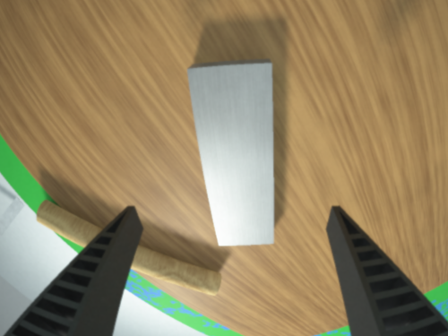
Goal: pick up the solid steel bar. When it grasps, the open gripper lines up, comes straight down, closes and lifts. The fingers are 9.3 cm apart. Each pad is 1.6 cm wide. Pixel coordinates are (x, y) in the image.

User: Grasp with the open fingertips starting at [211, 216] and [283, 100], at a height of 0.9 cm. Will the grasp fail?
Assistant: Yes
